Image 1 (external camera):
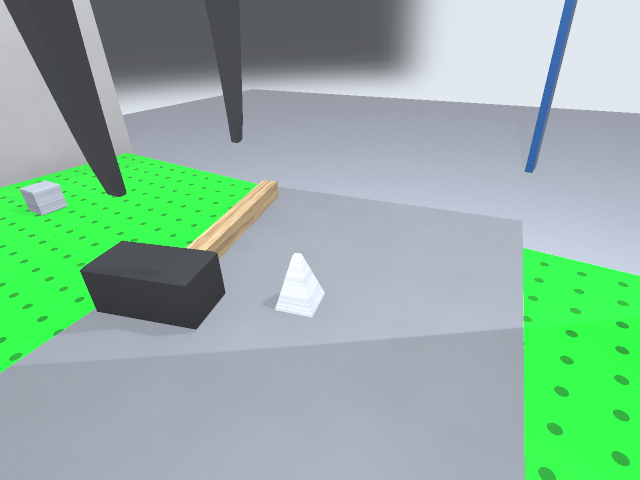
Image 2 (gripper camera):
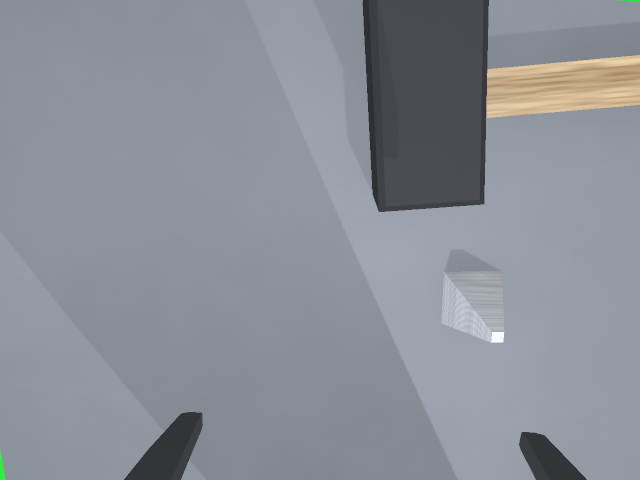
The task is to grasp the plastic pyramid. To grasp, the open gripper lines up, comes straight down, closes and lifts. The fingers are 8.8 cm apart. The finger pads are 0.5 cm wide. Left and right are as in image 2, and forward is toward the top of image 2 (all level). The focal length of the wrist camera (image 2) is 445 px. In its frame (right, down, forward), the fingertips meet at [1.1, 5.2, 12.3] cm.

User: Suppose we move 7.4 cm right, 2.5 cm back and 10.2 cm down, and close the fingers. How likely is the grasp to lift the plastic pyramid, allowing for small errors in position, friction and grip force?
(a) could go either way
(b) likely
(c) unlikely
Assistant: b

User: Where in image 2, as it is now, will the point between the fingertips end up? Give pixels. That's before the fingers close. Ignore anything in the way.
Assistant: [496, 332]
